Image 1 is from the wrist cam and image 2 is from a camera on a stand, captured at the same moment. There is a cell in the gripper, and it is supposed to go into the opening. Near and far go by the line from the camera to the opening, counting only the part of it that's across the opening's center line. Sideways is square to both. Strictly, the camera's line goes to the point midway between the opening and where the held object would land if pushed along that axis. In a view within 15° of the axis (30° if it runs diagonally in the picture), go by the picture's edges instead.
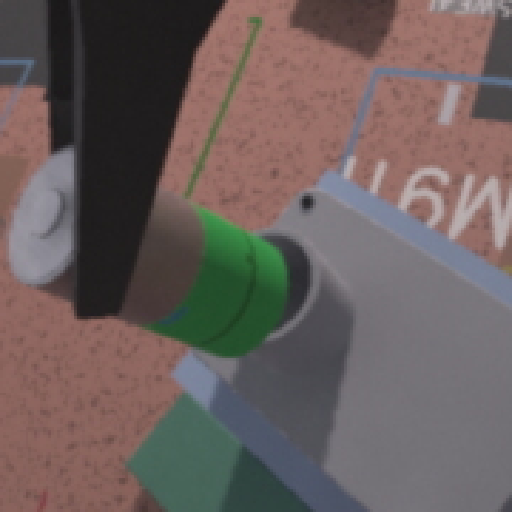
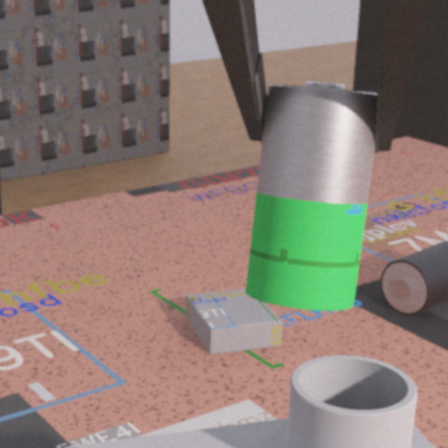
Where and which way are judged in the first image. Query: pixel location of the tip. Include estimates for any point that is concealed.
[239, 298]

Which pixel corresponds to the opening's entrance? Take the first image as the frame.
[261, 284]

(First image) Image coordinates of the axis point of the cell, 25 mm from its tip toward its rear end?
[154, 259]

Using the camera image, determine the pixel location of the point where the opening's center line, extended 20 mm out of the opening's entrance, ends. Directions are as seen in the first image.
[221, 249]

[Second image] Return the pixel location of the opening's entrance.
[353, 383]

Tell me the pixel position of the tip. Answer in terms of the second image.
[298, 299]

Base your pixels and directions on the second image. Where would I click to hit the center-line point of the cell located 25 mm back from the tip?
[311, 196]

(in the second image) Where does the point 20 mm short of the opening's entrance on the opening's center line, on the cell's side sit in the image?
[359, 309]

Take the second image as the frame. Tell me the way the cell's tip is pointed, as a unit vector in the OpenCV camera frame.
[-0.09, 0.98, 0.20]

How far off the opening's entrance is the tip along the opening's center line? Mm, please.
21.5 mm

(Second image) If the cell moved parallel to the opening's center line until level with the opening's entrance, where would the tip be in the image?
[293, 377]

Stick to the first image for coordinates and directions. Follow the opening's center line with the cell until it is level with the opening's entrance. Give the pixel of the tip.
[282, 333]

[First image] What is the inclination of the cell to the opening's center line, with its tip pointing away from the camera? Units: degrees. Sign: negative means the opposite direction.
-7.6

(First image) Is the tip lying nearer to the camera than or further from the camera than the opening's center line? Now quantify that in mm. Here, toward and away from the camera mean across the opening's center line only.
nearer, 13.5 mm

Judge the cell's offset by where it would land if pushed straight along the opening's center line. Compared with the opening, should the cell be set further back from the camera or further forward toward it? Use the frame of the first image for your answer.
Further back

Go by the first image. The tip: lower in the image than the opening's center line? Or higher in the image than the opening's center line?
lower

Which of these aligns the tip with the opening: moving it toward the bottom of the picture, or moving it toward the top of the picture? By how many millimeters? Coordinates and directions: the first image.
up, 5.5 mm

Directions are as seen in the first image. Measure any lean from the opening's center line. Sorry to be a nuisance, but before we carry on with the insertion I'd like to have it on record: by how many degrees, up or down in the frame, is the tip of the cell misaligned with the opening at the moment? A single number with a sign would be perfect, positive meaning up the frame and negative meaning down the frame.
+10.7°

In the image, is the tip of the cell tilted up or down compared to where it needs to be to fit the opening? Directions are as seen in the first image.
up
